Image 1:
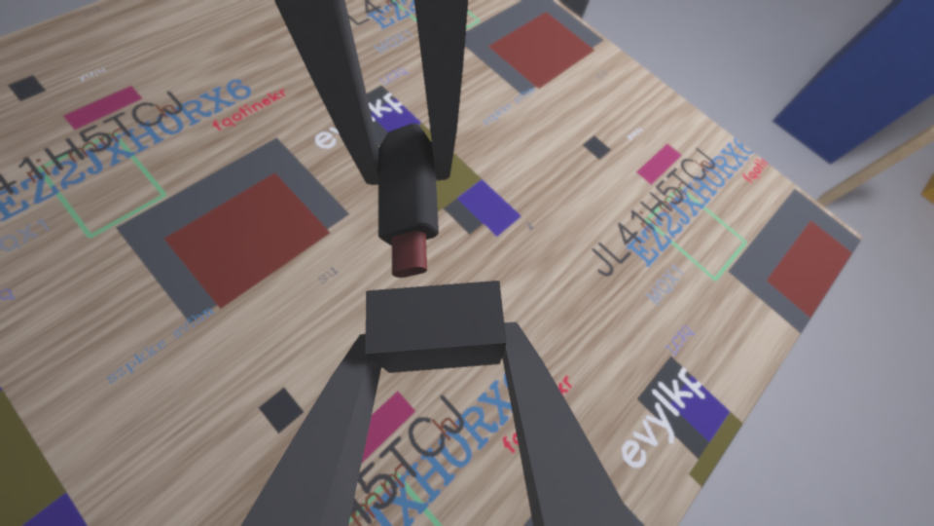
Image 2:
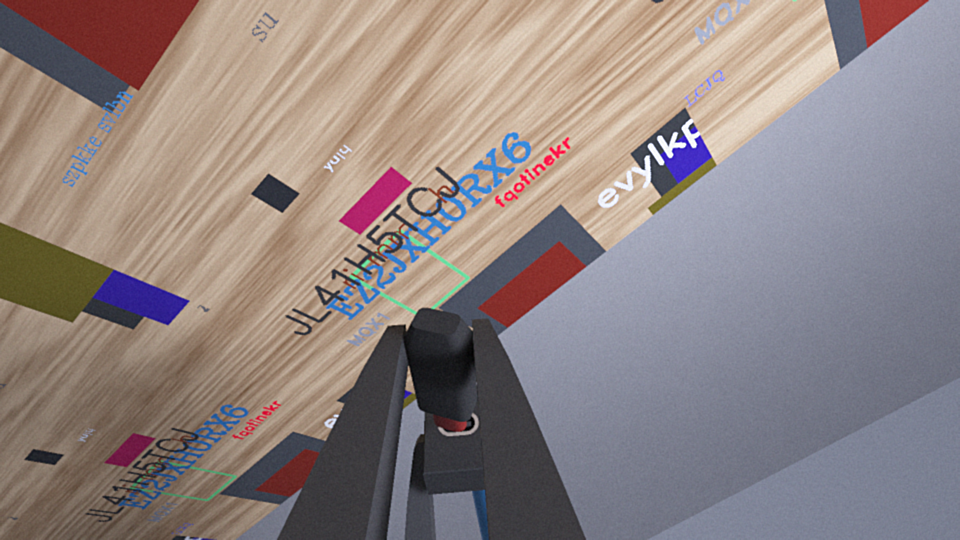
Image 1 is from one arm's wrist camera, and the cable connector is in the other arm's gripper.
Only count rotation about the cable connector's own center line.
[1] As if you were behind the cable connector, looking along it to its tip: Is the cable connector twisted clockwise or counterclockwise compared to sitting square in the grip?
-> Clockwise

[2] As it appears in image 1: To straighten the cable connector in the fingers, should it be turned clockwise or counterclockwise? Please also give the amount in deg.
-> Clockwise, 22°

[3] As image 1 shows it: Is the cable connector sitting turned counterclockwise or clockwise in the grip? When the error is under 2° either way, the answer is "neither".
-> Counterclockwise

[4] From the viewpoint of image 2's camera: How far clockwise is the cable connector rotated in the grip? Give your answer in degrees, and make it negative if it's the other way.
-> 22
